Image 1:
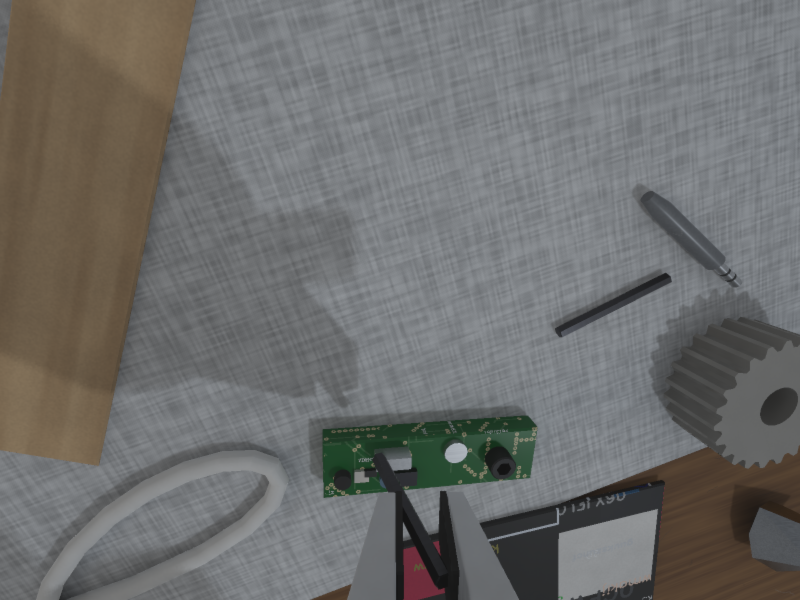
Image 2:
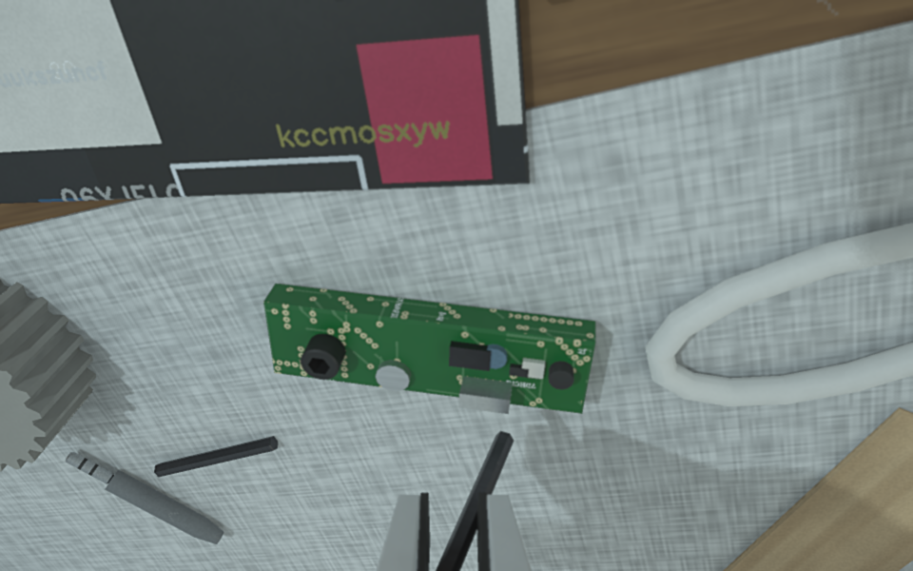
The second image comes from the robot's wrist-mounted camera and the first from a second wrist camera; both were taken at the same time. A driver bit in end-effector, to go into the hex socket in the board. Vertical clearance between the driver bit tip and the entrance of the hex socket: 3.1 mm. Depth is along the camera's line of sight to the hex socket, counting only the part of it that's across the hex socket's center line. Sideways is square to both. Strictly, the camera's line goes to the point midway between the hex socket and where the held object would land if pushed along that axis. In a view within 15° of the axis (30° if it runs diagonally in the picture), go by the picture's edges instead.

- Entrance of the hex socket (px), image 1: (504, 469)
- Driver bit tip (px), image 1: (378, 457)
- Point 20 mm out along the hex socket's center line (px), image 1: (532, 517)
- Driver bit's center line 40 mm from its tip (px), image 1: (439, 574)
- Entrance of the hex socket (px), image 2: (318, 366)
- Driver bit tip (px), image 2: (505, 437)
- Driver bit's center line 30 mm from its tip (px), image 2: (456, 550)
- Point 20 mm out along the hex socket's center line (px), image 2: (287, 433)
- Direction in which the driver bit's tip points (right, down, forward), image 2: [0.36, -0.53, 0.77]
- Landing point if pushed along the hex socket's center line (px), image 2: (506, 426)
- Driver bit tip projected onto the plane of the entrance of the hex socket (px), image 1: (377, 451)
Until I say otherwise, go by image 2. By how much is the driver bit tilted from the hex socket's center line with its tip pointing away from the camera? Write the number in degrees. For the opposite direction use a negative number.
-3.0
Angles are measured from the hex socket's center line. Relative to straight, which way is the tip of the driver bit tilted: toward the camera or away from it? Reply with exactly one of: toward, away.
toward
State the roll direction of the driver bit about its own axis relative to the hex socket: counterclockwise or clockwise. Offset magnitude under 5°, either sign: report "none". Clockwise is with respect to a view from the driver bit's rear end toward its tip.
none
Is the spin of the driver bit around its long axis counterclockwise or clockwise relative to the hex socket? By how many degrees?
Counterclockwise, 1.8°
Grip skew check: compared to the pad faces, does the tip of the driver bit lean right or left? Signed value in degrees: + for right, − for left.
+20.9
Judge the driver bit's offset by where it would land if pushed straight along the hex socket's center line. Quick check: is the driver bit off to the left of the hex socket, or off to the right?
It's off to the right.
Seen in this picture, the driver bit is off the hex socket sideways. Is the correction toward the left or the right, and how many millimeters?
Toward the left, 43 mm
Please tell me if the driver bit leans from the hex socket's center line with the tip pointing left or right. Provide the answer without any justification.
Right
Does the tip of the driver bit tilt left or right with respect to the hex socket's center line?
Right
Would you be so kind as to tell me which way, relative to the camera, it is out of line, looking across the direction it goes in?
Away from the camera
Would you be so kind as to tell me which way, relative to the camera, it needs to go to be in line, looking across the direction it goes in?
Toward the camera
